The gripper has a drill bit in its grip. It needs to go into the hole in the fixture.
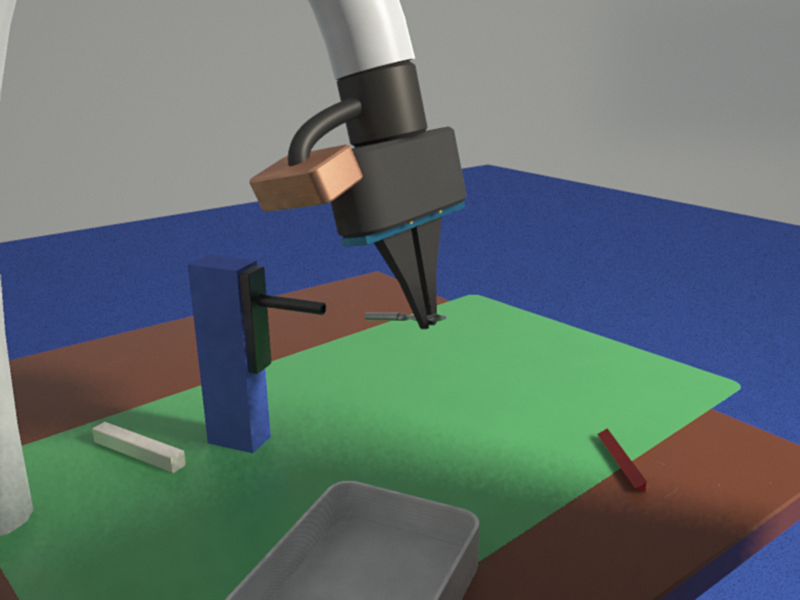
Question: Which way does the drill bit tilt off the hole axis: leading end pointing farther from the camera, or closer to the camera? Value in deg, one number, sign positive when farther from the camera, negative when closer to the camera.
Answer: 21
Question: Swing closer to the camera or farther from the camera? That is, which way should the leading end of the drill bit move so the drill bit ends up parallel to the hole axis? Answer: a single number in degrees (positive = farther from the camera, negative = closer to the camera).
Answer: -21
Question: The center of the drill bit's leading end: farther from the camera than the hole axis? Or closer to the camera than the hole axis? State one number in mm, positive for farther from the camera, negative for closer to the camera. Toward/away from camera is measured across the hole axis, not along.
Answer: 5.9
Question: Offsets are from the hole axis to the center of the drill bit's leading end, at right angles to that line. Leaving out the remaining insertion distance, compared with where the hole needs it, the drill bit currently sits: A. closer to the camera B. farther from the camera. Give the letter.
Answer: B
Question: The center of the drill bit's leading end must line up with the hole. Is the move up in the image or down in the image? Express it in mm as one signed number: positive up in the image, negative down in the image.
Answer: 1.1
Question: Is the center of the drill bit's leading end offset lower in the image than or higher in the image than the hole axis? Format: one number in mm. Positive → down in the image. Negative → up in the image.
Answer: 1.1
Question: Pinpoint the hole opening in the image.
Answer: [323, 308]
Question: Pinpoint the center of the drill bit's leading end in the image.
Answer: [366, 316]
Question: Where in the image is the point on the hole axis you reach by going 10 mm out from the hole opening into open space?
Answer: [334, 310]
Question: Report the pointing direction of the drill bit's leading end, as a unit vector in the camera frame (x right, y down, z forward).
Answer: [-0.75, 0.00, 0.66]
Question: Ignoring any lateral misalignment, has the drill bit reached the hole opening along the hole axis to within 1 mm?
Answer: No
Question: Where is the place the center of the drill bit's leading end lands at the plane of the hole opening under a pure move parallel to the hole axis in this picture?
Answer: [326, 310]
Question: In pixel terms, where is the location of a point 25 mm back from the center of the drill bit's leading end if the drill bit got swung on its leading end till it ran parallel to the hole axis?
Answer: [395, 320]
